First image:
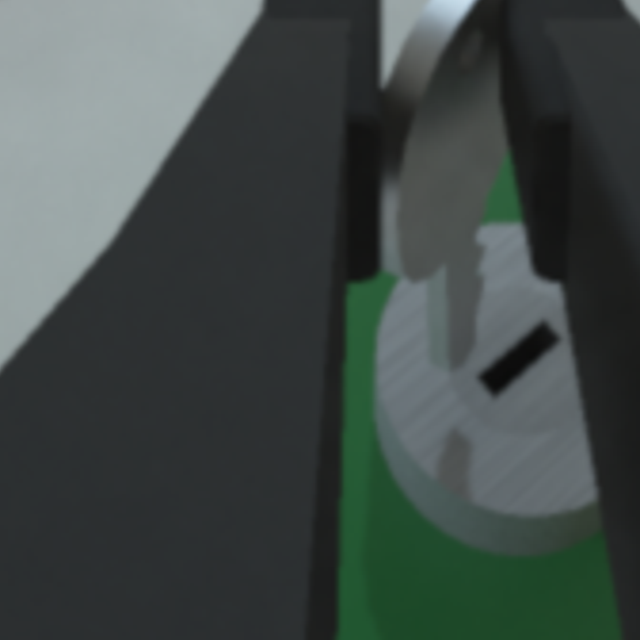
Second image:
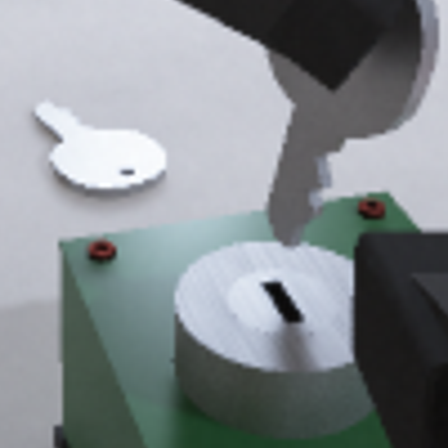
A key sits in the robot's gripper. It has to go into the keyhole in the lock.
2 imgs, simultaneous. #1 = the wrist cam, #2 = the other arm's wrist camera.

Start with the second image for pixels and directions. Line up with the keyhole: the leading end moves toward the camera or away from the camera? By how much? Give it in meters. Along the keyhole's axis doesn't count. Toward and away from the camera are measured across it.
toward, 0.006 m
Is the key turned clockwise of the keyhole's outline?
No.
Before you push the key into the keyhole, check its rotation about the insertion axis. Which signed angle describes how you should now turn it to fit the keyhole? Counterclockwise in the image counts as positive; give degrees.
-22°
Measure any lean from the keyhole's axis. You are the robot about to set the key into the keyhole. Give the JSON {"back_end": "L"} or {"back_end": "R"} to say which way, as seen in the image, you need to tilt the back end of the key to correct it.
{"back_end": "L"}
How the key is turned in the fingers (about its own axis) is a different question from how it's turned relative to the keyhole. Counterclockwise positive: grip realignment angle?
+29°
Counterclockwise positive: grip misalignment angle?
-29°
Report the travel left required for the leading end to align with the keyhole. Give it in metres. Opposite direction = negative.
0.000
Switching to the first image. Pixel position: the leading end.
(460, 350)
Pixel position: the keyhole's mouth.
(519, 358)
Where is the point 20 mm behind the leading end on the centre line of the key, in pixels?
(457, 214)
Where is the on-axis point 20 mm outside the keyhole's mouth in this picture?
(536, 261)
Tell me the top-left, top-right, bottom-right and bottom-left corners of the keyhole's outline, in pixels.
(475, 377), (543, 318), (563, 340), (494, 400)
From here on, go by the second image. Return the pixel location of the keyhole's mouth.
(282, 301)
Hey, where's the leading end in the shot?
(287, 243)
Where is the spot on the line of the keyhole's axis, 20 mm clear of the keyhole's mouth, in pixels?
(290, 173)
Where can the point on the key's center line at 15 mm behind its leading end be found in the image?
(313, 150)
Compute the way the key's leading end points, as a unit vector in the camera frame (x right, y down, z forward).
[-0.17, 0.90, 0.41]
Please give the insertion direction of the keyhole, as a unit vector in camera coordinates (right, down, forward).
[0.01, 0.92, 0.40]
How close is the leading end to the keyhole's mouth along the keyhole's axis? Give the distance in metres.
0.005 m
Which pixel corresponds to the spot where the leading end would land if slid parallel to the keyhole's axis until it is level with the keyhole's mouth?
(285, 273)
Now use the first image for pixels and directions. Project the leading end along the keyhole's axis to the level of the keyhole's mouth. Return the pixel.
(457, 373)
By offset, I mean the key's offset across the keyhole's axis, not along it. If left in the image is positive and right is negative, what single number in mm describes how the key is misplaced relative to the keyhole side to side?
+6 mm
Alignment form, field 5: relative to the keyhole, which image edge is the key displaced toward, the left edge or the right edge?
Left edge
